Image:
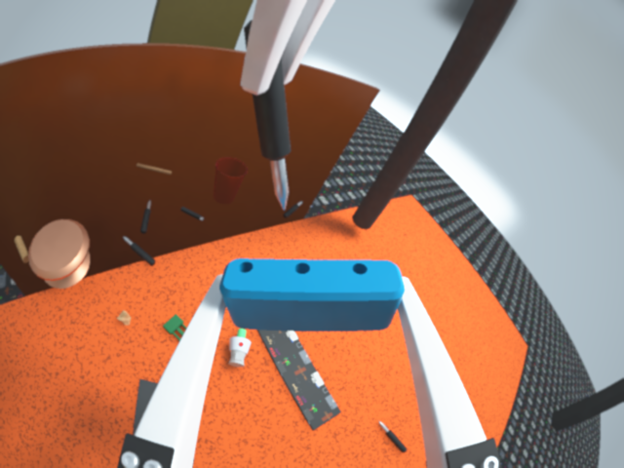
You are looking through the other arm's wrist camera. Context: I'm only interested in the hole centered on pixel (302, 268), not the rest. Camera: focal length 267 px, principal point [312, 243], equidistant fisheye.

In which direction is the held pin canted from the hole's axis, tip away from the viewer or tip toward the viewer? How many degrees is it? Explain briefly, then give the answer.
If it were straight, the held pin would be seen about 56° from end-on
It's seen about 56° from end-on
Its rear end leans 56 - 56 = 0°
Answer: 0 degrees

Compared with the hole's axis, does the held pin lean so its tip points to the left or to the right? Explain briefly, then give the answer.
Tip at [284, 209]
30 mm back along its center line: [273, 135]
If it were straight, that would be at [280, 135]
The difference has a component of 6.3 px to the left
At about 3.03 px/mm, that's 6.3 / 3.03 = 2.1 mm
Its rear end leans asin(2.1 / 30) = 4° that way, so its tip points to the right
Answer: Right

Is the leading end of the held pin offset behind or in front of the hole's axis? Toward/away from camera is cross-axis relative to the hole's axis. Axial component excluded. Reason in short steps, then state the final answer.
Tip at [284, 209], hole at [302, 268]
Gap along the axis ≈ 19.2 mm
Pushed straight in, it lands at [286, 245]
Its miss has a component of 23.1 px away from the viewer
Scale that way ≈ 1.7 px/mm
Offset = 23.1 / 1.7 = 13.6 mm
Answer: Behind
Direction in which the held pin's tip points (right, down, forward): [0.06, 0.75, 0.66]
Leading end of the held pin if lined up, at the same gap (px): [301, 230]
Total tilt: 4 degrees
